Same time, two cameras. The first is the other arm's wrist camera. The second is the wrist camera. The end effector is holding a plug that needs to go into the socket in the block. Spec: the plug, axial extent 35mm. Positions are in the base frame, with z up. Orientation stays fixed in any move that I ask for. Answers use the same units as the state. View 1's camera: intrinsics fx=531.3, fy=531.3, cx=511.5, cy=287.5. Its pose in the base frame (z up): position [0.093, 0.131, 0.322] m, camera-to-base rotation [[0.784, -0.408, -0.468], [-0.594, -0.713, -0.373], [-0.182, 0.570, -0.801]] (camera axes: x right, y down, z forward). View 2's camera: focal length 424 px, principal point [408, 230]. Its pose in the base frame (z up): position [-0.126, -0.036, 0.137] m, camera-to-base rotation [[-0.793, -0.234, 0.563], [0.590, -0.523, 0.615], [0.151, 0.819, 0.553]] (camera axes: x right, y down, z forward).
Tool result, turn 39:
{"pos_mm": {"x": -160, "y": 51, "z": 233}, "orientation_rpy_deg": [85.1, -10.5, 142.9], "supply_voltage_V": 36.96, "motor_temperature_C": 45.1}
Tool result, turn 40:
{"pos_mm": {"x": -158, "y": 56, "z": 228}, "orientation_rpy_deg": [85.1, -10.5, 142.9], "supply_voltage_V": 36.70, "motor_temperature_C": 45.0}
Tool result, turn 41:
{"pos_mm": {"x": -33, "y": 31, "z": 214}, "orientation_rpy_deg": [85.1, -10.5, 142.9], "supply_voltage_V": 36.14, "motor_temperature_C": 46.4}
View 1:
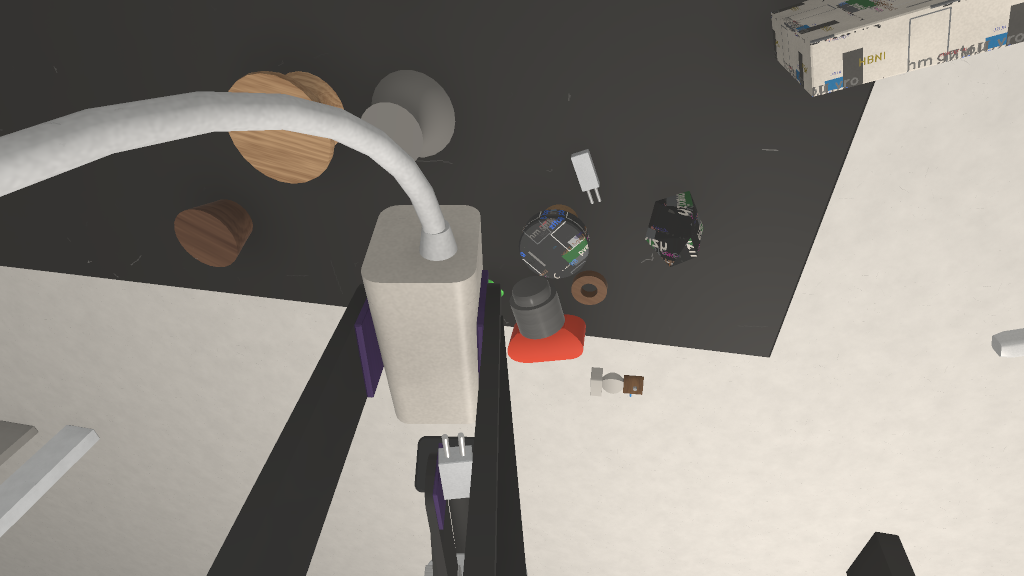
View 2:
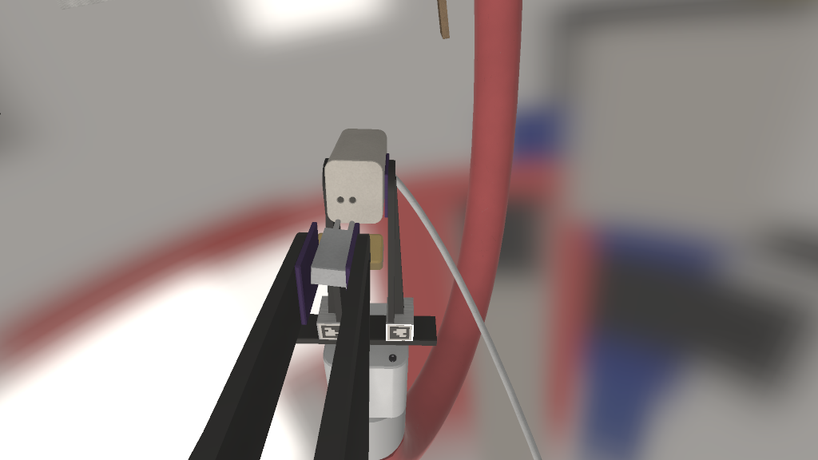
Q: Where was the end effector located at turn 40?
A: {"x": -158, "y": 56, "z": 228}
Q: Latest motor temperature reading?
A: 46.4 C
